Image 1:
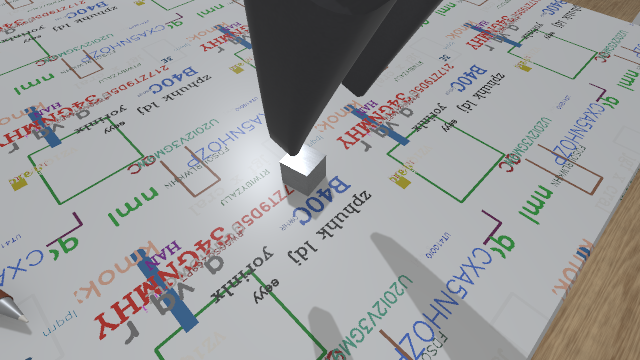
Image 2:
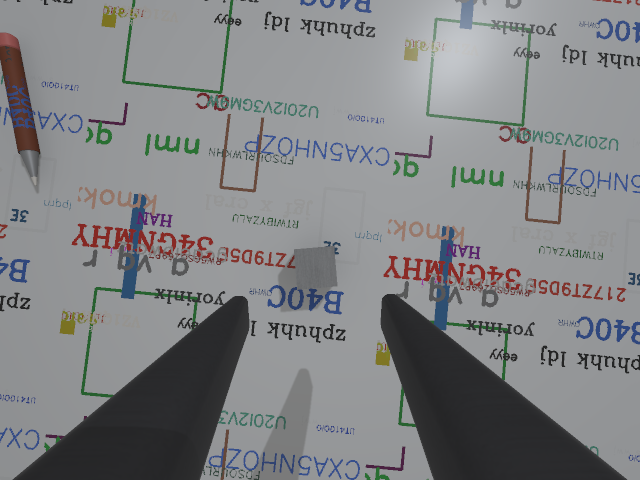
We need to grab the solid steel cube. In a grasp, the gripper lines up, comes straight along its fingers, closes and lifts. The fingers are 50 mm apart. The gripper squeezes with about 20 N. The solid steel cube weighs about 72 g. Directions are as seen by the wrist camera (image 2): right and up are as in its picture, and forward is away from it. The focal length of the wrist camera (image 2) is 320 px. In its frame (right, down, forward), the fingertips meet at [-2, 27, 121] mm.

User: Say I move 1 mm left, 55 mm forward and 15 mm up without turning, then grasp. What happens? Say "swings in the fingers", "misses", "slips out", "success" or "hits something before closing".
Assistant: success

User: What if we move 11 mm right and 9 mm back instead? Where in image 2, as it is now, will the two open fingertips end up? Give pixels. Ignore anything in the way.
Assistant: [275, 318] and [418, 316]

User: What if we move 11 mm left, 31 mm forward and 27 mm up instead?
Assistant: [240, 239] and [345, 238]
